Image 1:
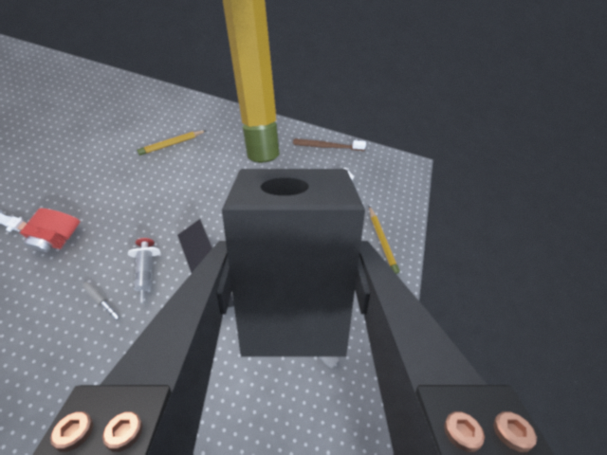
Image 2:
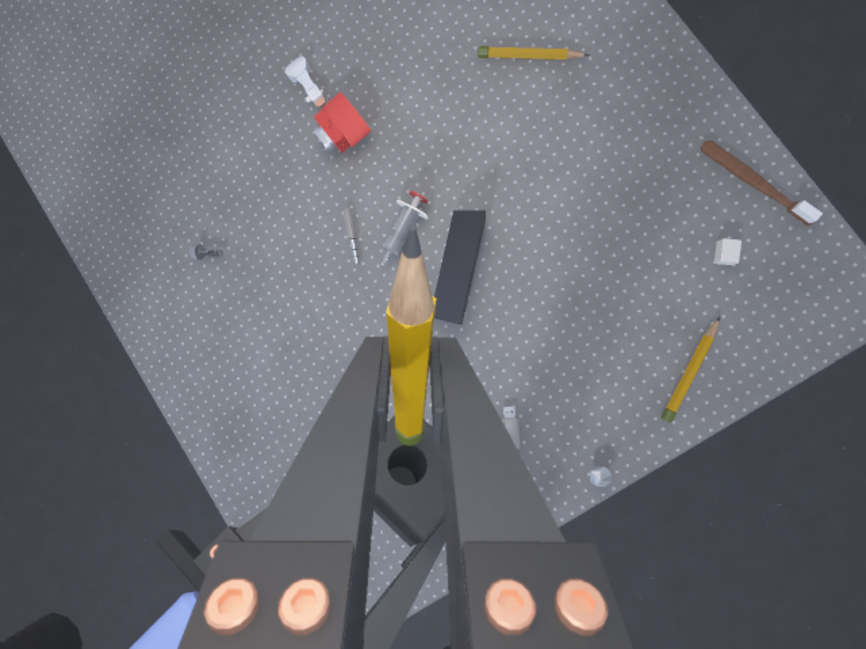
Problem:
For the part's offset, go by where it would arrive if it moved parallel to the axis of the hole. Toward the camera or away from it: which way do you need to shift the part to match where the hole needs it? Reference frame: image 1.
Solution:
Toward

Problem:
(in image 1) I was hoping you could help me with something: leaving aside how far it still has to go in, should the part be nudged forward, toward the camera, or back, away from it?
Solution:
forward

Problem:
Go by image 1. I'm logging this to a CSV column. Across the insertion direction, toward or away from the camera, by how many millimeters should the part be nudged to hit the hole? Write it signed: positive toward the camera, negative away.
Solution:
9

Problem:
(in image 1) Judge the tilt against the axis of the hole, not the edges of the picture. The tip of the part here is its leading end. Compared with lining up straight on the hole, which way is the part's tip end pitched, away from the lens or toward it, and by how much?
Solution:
Away from the lens, 3°

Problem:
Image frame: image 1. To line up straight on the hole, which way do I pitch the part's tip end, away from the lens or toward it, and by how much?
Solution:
Toward the lens, 3°

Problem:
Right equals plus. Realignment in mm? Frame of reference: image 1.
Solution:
7 mm

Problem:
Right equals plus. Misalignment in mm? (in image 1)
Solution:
-7 mm

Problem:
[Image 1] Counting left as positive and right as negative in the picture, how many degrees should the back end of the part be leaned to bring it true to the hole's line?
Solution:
-4°

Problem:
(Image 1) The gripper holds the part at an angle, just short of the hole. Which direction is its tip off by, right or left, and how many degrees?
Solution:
Right, 4 degrees
